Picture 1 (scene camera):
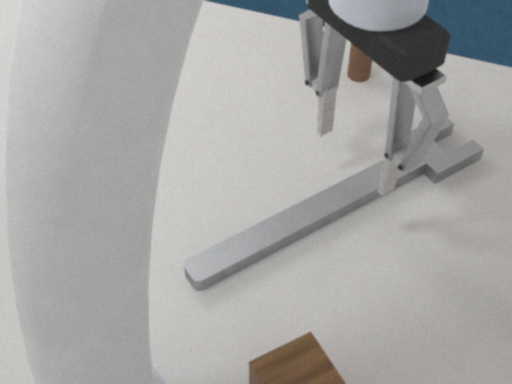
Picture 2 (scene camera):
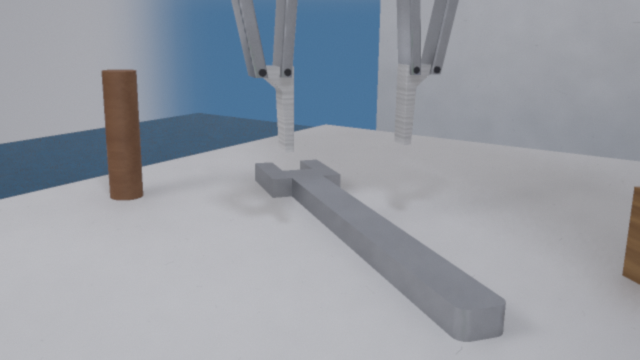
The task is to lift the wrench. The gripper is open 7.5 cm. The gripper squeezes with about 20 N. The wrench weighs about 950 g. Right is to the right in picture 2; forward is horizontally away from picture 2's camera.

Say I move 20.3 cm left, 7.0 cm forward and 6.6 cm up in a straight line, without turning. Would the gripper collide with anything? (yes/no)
no
